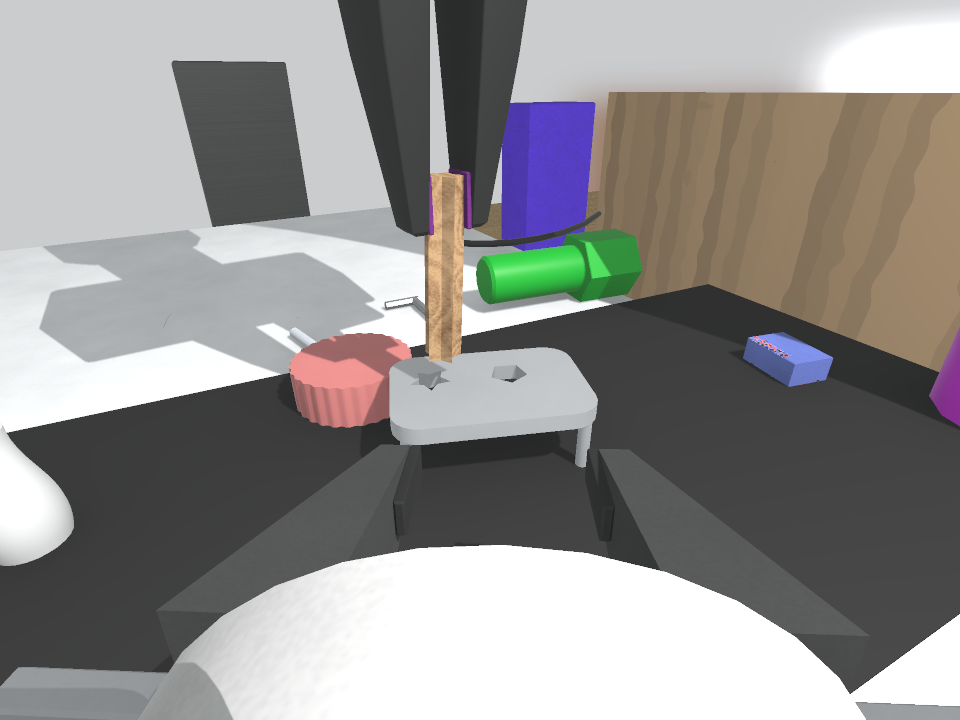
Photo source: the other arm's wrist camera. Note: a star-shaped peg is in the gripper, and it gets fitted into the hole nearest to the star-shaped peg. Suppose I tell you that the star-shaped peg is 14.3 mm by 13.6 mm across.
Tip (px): x=442, y=355
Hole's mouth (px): x=430, y=379
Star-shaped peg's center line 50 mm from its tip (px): x=443, y=229
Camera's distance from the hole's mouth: 21.0 cm
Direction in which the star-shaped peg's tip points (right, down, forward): [-0.04, 0.89, 0.46]
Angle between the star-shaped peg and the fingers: 3°
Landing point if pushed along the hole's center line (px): x=443, y=379
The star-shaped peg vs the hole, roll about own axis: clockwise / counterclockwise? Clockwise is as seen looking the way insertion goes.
Counterclockwise
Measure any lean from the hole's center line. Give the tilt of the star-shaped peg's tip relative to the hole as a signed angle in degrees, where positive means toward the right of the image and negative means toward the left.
-3°
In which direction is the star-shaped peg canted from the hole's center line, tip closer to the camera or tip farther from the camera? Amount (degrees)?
Closer, 1°
